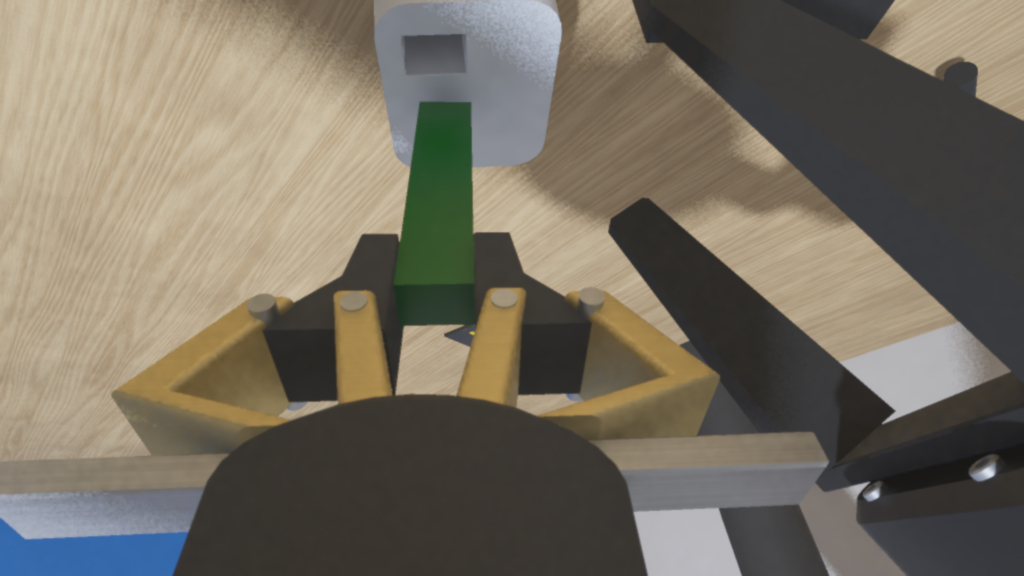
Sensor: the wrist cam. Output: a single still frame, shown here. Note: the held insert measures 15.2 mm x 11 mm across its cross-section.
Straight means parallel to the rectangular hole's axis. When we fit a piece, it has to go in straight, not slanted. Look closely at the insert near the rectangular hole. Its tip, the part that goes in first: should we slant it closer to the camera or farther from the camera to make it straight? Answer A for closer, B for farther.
A
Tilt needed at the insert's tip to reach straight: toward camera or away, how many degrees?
Toward, 20.6°
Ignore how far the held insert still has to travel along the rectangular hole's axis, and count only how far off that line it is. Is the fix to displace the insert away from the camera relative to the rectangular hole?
No
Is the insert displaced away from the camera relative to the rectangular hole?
Yes
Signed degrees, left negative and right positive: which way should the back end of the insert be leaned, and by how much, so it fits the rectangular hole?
+3.8°
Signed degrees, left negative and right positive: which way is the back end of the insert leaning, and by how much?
-3.8°
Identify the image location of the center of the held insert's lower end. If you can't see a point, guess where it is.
(446, 119)
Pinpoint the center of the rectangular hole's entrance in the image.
(435, 55)
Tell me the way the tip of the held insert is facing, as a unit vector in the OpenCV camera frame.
[-0.06, -0.66, 0.75]
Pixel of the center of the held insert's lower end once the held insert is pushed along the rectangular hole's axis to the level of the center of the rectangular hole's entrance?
(445, 104)
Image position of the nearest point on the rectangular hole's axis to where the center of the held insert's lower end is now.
(436, 71)
